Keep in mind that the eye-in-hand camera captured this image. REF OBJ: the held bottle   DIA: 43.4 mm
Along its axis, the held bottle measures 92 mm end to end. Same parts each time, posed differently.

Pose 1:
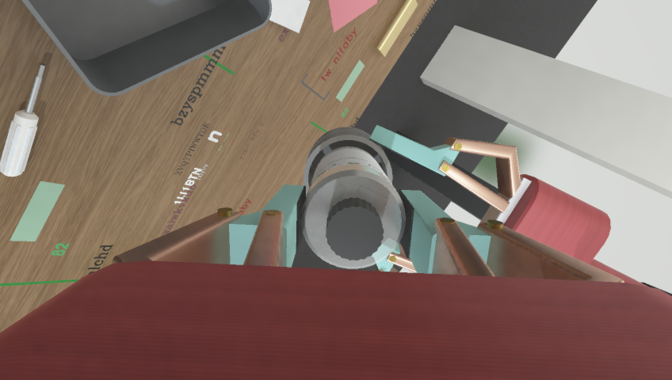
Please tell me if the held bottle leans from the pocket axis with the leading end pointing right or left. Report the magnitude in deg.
0.0°
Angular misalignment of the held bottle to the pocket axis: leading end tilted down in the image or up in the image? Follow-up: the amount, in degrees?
0.0°
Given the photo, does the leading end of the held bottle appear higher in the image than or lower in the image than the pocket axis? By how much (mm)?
0.0 mm

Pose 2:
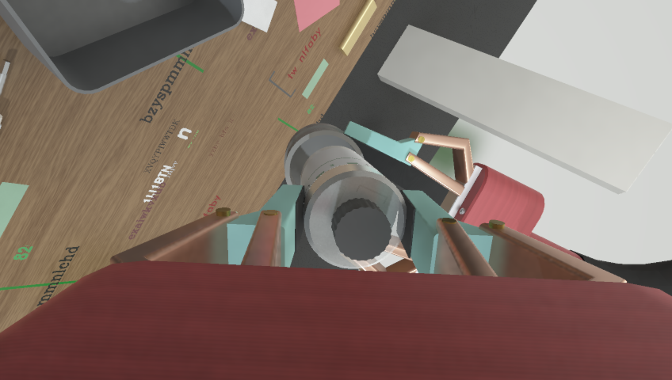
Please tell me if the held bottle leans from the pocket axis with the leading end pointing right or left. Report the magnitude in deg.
left, 0.4°
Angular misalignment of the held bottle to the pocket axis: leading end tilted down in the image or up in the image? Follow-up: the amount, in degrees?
0.0°
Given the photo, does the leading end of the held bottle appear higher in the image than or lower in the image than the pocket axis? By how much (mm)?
lower, 0.2 mm

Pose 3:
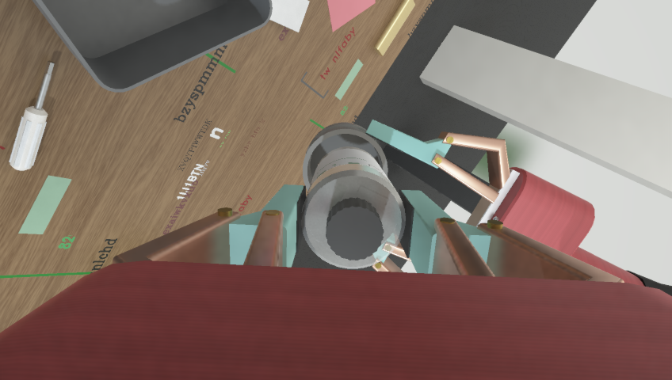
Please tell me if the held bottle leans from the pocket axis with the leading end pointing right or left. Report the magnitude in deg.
right, 0.1°
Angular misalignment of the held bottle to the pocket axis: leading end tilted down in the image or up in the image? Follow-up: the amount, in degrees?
0.0°
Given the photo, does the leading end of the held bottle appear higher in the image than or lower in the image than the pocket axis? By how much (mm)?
lower, 2.9 mm

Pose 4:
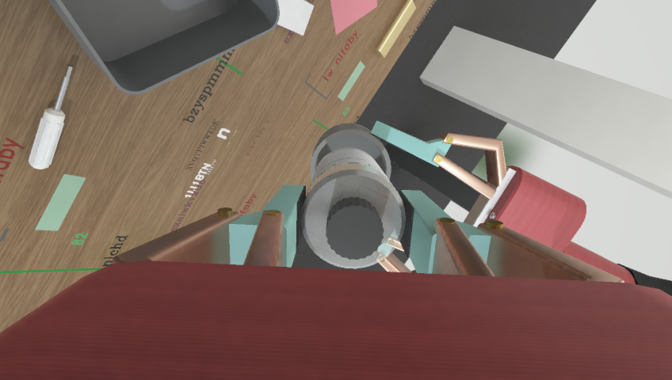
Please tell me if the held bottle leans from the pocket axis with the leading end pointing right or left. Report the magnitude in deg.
0.0°
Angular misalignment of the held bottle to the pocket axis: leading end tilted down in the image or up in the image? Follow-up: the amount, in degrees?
down, 0.7°
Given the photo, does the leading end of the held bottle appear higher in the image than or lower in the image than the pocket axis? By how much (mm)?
lower, 2.3 mm
